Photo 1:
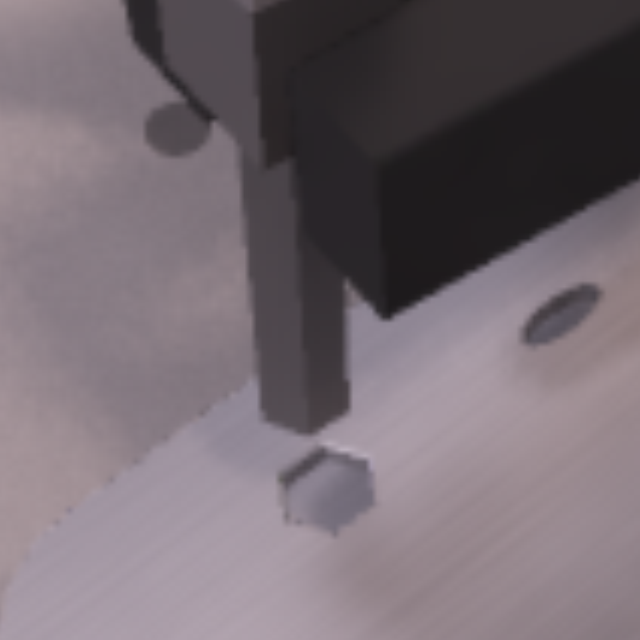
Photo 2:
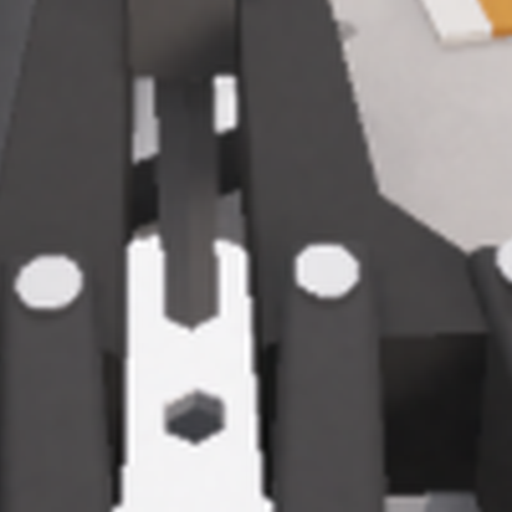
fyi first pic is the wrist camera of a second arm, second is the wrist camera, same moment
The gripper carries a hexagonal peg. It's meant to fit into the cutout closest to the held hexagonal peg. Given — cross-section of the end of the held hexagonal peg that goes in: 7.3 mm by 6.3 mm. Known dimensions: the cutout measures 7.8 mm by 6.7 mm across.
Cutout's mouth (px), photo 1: (328, 487)
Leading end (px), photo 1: (303, 396)
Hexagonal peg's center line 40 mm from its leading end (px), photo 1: (282, 55)
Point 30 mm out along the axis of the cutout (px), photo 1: (272, 302)
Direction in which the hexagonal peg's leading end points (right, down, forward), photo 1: [-0.14, 0.52, 0.84]
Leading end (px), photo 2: (191, 305)
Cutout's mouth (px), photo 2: (194, 415)
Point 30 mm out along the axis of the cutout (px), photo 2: (190, 199)
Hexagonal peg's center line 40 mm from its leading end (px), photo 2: (183, 24)
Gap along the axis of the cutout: 15.8 mm
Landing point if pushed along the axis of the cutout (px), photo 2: (193, 416)
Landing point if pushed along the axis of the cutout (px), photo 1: (330, 488)

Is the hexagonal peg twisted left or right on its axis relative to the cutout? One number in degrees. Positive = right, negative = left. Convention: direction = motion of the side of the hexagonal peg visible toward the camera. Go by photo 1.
-1

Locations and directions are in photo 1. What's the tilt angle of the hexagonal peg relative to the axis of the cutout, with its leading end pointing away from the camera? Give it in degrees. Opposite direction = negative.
-2

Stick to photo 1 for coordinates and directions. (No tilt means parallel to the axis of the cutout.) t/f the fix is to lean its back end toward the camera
true
